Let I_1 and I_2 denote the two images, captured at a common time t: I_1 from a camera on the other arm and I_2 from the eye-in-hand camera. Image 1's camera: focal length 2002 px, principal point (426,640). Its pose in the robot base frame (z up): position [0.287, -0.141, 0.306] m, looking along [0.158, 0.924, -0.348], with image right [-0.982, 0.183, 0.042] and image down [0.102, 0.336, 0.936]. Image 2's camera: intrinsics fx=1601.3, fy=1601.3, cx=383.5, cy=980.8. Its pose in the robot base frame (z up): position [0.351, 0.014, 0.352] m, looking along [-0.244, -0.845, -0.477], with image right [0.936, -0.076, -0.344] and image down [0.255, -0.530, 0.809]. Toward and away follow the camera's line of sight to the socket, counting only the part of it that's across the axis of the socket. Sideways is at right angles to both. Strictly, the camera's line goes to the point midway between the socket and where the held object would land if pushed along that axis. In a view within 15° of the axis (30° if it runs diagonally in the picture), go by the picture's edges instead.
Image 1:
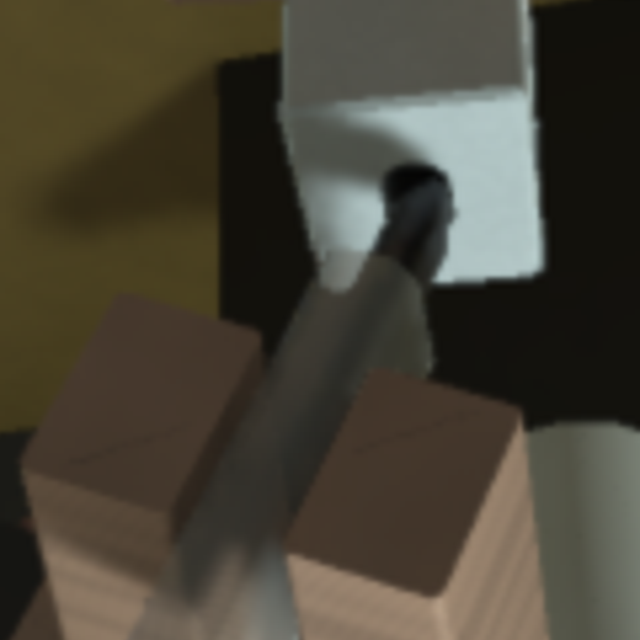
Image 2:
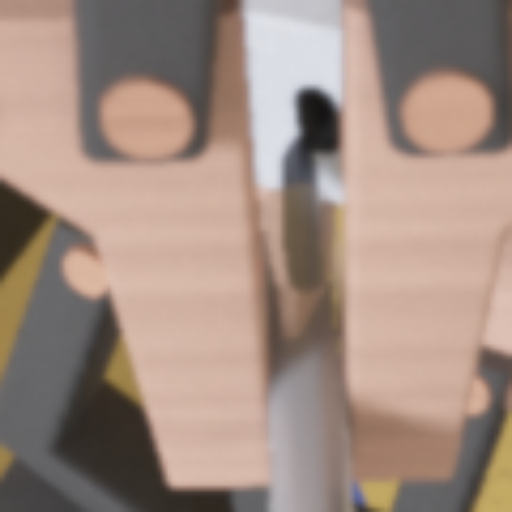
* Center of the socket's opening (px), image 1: (417,200)
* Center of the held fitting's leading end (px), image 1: (437,195)
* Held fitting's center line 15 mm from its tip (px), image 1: (326,417)
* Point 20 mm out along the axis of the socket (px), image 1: (422,521)
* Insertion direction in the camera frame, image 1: [-0.01, -0.88, 0.48]
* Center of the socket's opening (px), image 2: (318,120)
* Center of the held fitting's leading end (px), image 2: (299,148)
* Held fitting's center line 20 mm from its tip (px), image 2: (307,365)
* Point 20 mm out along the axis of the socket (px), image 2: (218,321)
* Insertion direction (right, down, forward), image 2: [0.33, -0.88, 0.35]
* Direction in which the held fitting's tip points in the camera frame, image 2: [-0.05, -0.94, 0.35]
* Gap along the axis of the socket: 1.2 mm
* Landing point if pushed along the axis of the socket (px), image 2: (304,137)
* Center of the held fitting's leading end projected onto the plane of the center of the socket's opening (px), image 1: (437,177)

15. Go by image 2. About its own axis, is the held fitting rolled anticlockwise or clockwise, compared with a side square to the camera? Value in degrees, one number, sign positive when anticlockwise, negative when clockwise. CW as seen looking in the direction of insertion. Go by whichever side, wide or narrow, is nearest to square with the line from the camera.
+6

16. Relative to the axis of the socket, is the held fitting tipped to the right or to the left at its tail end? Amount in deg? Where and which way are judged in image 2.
21° right

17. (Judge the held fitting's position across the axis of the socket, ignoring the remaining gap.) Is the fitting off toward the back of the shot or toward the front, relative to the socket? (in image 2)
Toward the back

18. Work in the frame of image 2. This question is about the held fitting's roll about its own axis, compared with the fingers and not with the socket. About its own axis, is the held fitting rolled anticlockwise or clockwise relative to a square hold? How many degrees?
6° anticlockwise

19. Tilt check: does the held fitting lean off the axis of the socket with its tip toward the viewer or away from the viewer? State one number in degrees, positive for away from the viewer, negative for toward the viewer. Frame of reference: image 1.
0
